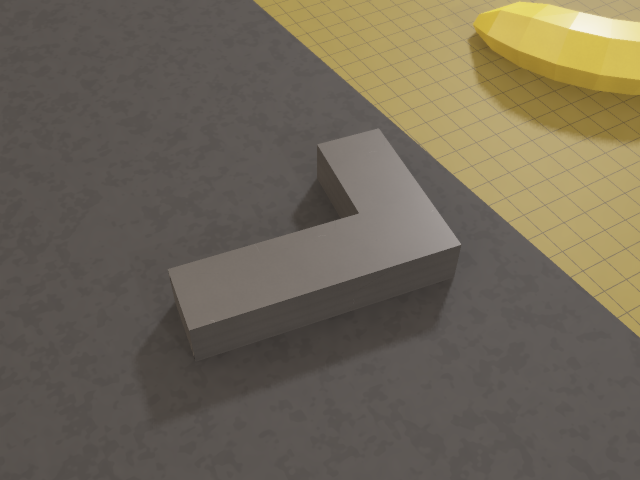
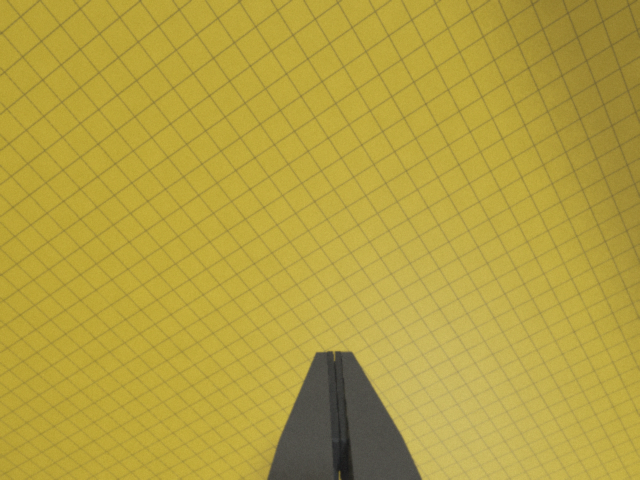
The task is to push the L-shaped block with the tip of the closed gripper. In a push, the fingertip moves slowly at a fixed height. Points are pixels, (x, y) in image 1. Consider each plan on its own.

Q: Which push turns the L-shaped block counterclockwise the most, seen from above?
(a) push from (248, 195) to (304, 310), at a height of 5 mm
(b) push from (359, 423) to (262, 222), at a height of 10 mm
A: (a)

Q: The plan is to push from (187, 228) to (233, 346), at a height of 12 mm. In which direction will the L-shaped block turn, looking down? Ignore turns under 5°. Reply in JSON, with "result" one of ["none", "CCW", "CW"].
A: {"result": "CCW"}

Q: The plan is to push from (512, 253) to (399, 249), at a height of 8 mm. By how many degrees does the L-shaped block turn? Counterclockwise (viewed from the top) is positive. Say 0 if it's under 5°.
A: 0

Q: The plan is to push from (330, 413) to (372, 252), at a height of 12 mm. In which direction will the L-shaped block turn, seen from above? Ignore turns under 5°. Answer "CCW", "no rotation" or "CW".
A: CCW

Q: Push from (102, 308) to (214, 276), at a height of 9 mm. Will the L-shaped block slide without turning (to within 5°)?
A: Yes
